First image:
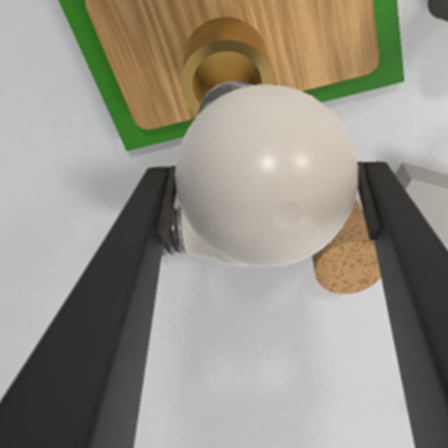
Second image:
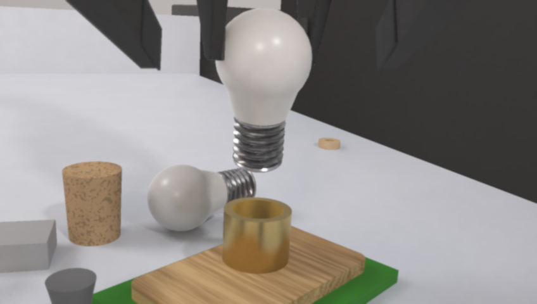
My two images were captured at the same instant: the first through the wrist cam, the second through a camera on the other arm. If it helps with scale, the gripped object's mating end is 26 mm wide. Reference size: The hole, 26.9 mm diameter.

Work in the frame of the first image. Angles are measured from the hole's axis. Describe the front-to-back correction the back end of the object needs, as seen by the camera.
Leaning away from the camera

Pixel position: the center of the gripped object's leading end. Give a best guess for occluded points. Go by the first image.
[233, 116]

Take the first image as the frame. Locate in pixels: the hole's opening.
[227, 85]

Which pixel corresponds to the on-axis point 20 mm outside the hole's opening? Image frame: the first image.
[228, 108]

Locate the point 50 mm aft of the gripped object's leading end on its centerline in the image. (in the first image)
[262, 169]

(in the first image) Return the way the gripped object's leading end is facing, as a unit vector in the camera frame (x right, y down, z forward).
[-0.16, -0.36, 0.92]

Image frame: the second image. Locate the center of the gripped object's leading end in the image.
[257, 160]

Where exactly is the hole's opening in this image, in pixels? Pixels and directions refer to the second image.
[258, 208]

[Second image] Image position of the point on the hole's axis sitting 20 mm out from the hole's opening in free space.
[259, 172]

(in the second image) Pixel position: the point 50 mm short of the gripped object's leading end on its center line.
[263, 66]

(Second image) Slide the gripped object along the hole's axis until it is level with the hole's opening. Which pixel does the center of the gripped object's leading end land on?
[255, 209]

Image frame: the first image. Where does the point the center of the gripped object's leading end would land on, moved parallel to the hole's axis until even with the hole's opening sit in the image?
[231, 84]
